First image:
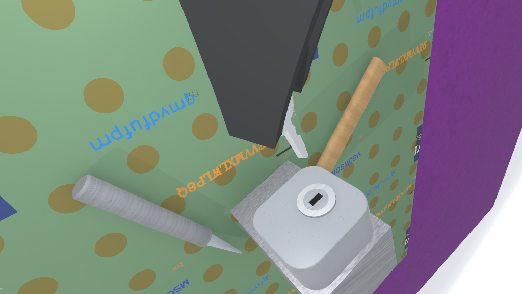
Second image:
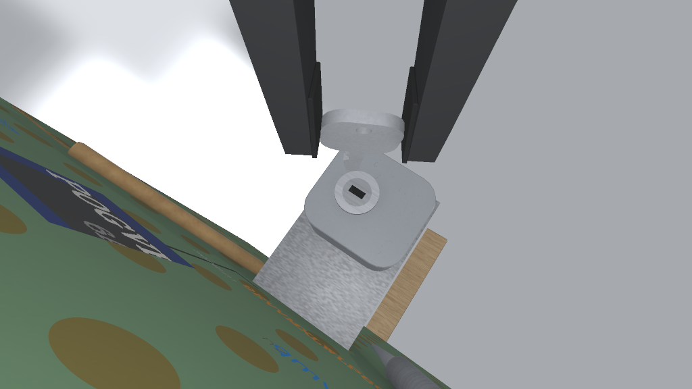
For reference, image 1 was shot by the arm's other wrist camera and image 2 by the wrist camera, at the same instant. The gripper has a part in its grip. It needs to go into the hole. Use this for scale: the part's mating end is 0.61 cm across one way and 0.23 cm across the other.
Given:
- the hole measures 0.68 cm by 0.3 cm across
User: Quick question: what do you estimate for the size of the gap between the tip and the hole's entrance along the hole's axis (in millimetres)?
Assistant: 26.3 mm
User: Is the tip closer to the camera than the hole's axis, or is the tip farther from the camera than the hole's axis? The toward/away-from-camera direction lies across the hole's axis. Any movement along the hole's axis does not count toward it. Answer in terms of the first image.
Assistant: Farther
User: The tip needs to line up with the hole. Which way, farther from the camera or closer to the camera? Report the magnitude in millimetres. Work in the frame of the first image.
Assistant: Closer, 2.2 mm
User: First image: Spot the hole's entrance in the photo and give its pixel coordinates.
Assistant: [315, 199]
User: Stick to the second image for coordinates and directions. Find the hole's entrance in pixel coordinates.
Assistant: [357, 192]
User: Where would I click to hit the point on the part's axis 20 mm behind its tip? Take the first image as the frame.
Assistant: [286, 124]
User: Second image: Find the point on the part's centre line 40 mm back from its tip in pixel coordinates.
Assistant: [365, 120]
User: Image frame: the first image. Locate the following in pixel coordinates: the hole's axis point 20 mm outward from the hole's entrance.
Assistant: [304, 172]
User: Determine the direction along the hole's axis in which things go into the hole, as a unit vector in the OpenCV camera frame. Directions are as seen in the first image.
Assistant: [0.37, 0.69, 0.62]
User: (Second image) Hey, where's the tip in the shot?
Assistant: [348, 166]
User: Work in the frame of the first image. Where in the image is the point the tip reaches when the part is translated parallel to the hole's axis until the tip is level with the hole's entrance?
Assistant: [320, 193]
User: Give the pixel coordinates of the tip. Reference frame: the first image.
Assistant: [305, 156]
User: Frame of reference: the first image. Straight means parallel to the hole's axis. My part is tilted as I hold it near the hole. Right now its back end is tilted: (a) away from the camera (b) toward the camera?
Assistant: b
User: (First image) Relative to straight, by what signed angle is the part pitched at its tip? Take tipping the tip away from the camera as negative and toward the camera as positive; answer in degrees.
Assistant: -3.2°
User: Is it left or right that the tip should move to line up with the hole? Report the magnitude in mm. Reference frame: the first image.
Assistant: Left, 3.1 mm
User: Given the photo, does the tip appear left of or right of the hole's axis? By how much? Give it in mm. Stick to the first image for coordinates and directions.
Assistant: Right, 3.1 mm
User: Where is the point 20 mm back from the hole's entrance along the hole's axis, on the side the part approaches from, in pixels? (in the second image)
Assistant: [358, 177]
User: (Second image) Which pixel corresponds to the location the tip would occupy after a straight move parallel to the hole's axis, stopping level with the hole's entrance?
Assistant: [348, 188]
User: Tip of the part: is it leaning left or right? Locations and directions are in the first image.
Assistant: Right.
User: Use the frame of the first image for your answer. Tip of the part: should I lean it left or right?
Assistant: Left.
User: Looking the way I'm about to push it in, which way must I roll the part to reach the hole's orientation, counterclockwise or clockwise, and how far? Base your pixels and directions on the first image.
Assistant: Clockwise, 30.2°.
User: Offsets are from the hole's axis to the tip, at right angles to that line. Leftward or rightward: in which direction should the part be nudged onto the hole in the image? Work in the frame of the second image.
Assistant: Rightward
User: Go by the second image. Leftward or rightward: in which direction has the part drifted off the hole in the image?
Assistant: Leftward
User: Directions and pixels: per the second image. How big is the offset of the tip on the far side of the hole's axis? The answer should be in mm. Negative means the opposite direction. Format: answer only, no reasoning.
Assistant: 1.4
